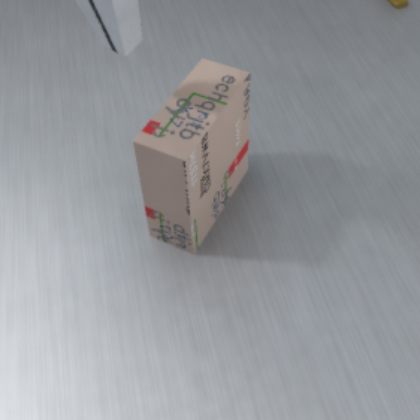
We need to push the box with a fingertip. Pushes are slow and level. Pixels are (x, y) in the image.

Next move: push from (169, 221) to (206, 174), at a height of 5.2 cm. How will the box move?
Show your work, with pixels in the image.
In the image, it goes mostly up.
The center of mass is at (198, 157). Projected to the push's height, it's at (197, 144).
The push's line passes right of the center of mass.
Pushing up, right of the center of mass, turns it counterclockwise.
Answer: It slides, and turns counterclockwise by about 10° (seen from above).
